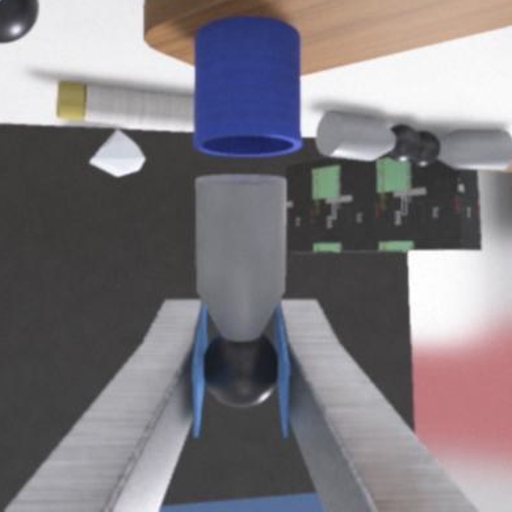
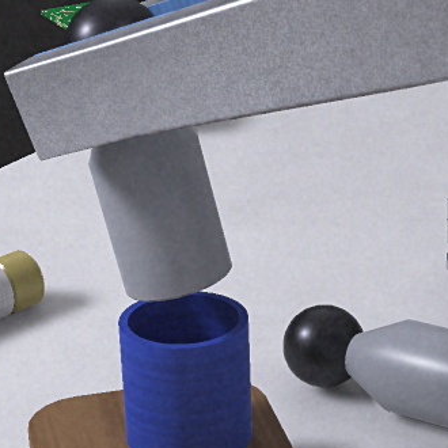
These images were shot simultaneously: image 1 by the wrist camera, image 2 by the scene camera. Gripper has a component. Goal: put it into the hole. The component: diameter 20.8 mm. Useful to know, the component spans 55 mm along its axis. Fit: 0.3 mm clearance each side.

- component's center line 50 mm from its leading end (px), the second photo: (108, 24)
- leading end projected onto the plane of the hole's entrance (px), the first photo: (241, 147)
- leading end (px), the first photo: (241, 177)
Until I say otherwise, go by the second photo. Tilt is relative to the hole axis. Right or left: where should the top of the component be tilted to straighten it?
right
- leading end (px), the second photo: (179, 280)
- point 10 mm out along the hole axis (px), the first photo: (247, 189)
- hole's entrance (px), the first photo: (247, 146)
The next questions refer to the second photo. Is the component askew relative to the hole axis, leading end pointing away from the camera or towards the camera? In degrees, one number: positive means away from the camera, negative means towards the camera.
-6
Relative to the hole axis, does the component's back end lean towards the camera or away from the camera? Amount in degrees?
away, 6°
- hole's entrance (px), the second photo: (183, 318)
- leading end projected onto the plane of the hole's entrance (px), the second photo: (181, 314)
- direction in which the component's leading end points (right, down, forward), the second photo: [0.24, 0.91, 0.34]
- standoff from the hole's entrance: 7 mm
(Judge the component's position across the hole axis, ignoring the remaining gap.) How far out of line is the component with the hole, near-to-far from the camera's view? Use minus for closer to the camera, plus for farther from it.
+2 mm
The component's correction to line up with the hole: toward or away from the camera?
Toward
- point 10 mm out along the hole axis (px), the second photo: (180, 270)
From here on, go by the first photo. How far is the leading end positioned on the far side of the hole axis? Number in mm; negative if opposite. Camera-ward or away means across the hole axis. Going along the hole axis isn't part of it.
+1
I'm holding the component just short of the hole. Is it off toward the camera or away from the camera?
It's off away from the camera.
